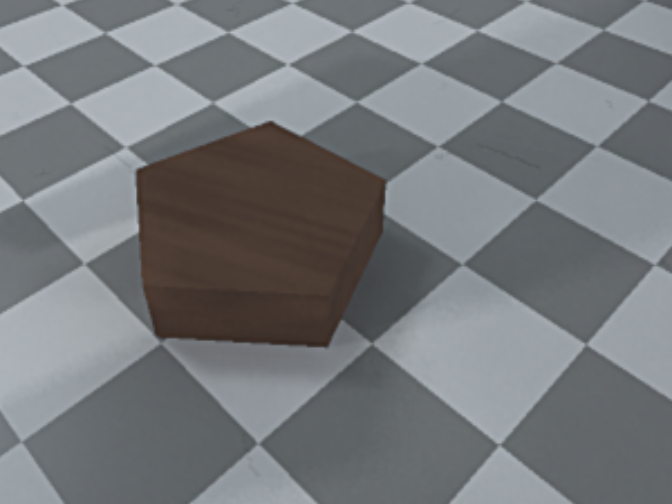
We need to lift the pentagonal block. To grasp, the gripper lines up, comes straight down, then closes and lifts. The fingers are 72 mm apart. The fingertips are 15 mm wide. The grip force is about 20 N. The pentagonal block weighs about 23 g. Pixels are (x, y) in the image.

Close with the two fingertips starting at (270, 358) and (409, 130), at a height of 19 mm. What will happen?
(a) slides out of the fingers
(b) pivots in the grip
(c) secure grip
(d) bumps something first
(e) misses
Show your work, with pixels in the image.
Way in: clear.
Between the pads: nothing. They close 2 mm short of it.
Answer: e
